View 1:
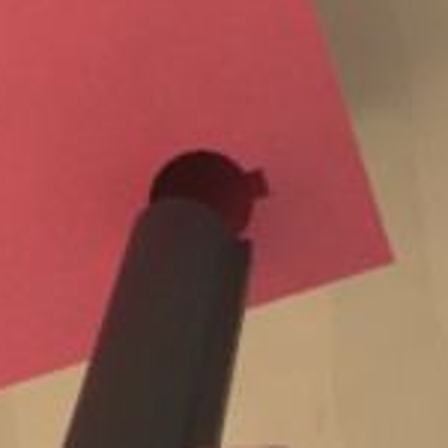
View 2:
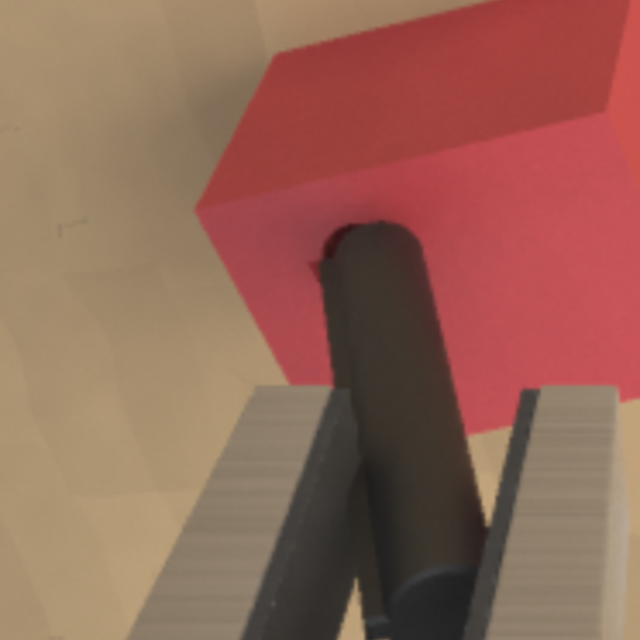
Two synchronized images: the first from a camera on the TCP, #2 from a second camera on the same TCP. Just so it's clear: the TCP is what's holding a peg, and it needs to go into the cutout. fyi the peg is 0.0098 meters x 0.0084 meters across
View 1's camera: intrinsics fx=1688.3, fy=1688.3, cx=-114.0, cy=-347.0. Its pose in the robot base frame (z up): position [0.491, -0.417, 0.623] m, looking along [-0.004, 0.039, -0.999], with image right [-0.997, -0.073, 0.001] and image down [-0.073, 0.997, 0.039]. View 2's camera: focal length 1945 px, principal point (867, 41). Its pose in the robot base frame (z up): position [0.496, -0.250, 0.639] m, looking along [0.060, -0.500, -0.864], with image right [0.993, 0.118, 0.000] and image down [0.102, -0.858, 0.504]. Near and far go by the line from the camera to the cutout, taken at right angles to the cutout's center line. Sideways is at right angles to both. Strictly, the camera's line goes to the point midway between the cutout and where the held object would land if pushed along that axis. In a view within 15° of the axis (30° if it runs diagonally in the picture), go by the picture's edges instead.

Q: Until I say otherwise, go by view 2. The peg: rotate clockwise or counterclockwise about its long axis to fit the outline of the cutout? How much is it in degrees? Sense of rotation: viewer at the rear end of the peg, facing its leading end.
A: counterclockwise, 16°
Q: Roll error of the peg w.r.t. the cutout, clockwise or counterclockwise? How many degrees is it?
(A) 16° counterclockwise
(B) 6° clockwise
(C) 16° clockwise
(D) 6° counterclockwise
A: C
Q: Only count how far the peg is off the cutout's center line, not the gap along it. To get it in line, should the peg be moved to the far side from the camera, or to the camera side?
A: To the far side from the camera, 2.8 mm.
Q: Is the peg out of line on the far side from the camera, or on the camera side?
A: On the camera side, 2.8 mm.
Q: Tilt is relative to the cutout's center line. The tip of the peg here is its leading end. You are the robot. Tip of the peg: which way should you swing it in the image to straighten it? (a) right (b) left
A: a
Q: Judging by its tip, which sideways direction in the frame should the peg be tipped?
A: Right
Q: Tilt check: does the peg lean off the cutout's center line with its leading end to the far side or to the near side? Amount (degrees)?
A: far side, 15°
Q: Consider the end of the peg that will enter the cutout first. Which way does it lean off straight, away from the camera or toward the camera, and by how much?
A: Away from the camera, 15°
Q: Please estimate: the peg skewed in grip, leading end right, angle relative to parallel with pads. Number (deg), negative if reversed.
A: -18
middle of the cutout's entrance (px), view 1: (201, 202)
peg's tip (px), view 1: (183, 243)
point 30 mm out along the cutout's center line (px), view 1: (287, 370)
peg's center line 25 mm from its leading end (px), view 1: (133, 436)
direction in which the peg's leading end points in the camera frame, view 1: [0.30, -0.19, 0.94]
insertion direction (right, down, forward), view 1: [0.00, -0.04, 1.00]
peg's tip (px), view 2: (378, 259)
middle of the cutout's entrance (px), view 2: (366, 259)
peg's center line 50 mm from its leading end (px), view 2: (436, 569)
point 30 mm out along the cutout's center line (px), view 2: (287, 473)
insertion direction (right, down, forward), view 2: [0.00, -0.50, 0.86]
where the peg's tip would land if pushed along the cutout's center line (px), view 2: (385, 241)
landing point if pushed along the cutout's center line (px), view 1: (177, 229)
